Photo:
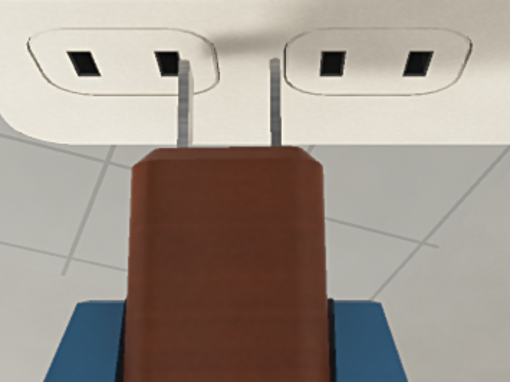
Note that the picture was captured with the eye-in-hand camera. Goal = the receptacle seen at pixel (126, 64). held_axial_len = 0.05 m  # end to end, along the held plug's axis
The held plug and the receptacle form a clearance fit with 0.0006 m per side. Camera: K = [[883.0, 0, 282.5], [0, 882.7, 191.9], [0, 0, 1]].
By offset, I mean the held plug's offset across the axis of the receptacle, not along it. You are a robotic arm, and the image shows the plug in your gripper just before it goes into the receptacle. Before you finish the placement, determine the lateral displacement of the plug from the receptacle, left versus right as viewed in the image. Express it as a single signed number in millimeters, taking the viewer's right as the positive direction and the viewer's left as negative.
+15.1 mm
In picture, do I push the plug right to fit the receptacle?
No
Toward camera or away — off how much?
6.3 mm toward the camera.
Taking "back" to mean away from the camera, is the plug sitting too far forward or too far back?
too far forward
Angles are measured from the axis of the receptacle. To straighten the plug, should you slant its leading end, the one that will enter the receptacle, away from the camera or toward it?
away
